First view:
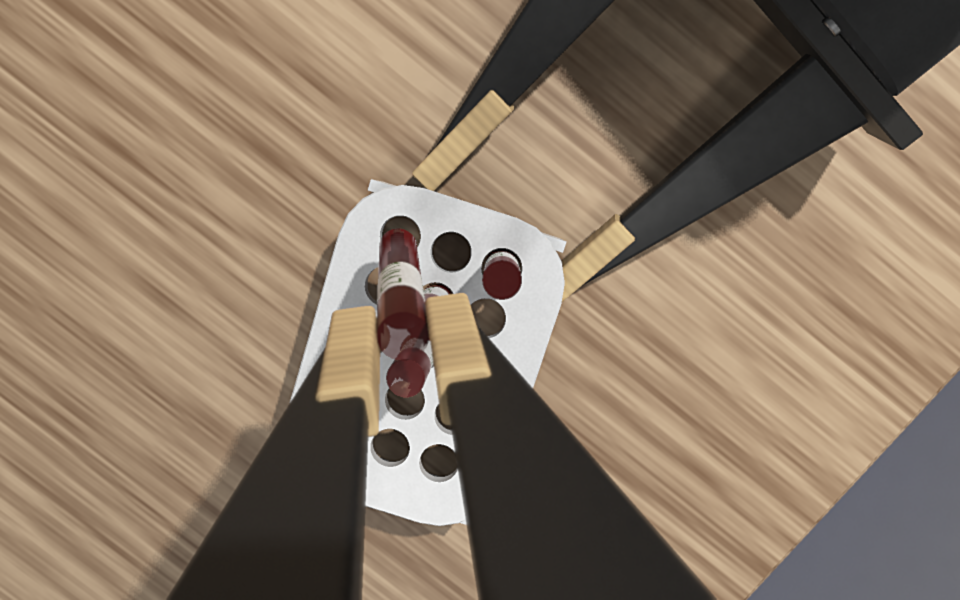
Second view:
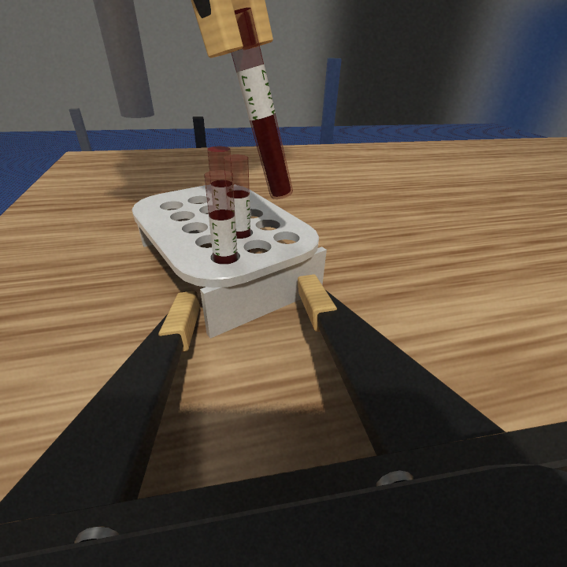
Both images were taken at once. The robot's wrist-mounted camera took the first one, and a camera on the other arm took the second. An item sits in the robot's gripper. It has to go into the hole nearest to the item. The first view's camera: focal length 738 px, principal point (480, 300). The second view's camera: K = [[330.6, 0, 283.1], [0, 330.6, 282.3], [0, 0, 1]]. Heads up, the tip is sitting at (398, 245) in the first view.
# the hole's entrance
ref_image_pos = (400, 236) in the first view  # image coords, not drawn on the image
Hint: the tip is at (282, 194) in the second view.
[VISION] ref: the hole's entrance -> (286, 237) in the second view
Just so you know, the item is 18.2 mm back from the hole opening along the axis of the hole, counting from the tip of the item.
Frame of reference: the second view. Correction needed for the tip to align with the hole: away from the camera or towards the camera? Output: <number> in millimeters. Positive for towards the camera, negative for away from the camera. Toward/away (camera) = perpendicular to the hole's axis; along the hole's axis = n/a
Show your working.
Tip at (282, 194), hole at (286, 237)
Gap along the axis ≈ 18.2 mm
Pushed straight in, it lands at (280, 238)
Its miss has a component of 0.8 px towards the camera
Scale that way ≈ 1.16 px/mm
Offset = 0.8 / 1.16 = 0.7 mm
=> -0.7
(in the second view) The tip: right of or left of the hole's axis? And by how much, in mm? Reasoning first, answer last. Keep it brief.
Tip at (282, 194), hole at (286, 237)
Gap along the axis ≈ 18.2 mm
Pushed straight in, it lands at (280, 238)
Its miss has a component of 5.7 px left
Scale that way ≈ 2.45 px/mm
Offset = 5.7 / 2.45 = 2.3 mm
=> left, 2.3 mm
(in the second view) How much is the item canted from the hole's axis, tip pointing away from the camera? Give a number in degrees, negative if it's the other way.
-1
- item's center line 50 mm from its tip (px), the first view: (402, 325)
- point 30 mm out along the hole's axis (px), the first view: (382, 241)
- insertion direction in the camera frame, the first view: [0.03, -0.13, 0.99]
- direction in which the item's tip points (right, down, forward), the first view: [-0.12, -0.35, 0.93]
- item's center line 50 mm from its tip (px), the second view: (241, 33)
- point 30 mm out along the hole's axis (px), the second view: (289, 162)
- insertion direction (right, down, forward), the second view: [-0.03, 0.81, 0.58]
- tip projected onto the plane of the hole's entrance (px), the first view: (407, 241)
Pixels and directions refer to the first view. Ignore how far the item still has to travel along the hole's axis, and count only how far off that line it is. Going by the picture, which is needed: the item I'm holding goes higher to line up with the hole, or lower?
higher
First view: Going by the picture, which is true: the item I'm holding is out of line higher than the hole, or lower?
lower
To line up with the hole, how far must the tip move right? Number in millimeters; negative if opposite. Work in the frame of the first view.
-1.9
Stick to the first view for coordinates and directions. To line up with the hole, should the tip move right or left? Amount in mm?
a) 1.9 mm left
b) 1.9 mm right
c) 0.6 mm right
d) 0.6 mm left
a
